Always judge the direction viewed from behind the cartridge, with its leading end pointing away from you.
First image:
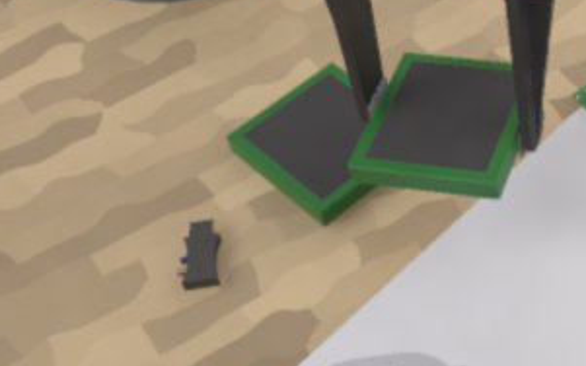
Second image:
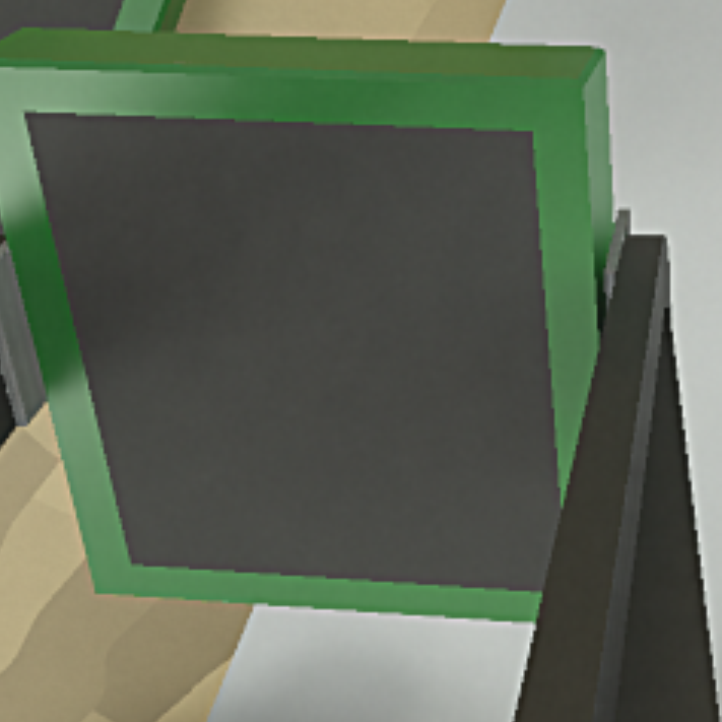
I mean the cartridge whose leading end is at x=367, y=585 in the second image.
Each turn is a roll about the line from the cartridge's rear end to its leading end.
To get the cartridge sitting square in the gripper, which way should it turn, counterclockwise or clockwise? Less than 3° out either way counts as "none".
counterclockwise
